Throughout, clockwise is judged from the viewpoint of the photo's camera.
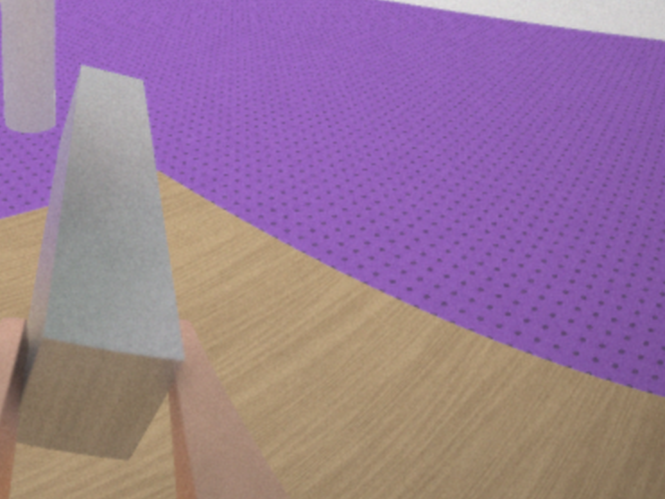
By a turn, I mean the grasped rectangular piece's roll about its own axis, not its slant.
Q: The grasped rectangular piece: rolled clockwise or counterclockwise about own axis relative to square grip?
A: Clockwise
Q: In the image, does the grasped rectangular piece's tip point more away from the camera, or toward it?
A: Away
